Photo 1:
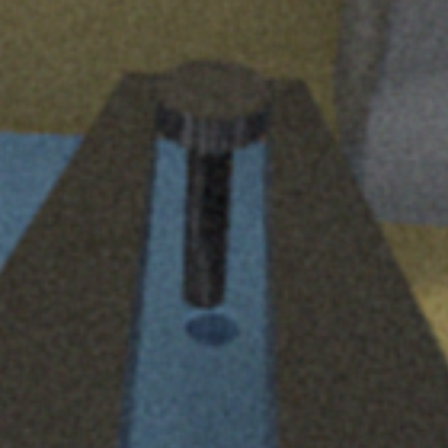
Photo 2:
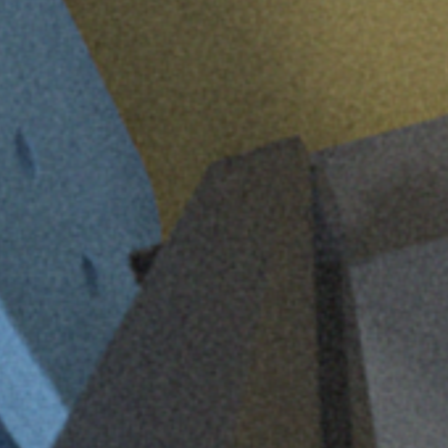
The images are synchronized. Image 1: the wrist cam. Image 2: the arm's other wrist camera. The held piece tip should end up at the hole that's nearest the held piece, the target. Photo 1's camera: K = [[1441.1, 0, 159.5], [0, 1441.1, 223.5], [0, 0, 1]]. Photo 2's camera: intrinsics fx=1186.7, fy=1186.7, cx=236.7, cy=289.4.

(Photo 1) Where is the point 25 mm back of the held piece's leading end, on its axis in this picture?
[212, 101]

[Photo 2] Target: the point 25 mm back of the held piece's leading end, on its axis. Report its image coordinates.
[321, 214]

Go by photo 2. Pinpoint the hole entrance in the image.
[93, 273]

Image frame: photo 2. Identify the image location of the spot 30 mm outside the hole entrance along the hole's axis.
[309, 207]

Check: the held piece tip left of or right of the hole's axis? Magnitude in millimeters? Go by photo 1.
left, 1.2 mm

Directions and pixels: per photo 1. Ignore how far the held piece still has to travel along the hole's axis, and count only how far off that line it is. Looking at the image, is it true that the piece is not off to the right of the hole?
Yes

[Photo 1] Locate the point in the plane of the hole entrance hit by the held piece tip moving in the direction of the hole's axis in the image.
[200, 347]

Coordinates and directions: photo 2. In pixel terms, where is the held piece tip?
[135, 269]

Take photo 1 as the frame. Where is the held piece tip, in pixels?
[203, 297]

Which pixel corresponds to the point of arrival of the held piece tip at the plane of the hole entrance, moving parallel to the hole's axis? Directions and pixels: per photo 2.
[85, 284]

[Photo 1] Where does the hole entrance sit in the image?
[212, 325]

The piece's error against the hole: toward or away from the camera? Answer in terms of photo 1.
Toward

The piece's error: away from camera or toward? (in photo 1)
Toward the camera.

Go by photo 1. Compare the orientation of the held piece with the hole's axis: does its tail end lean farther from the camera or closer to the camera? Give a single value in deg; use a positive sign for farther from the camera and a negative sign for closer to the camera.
-1.7

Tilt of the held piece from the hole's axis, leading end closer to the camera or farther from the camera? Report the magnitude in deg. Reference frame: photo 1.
farther, 1.7 degrees

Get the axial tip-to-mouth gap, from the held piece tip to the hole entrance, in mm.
7.0 mm

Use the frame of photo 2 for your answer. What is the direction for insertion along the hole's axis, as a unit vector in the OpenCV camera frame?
[-0.94, 0.27, 0.22]
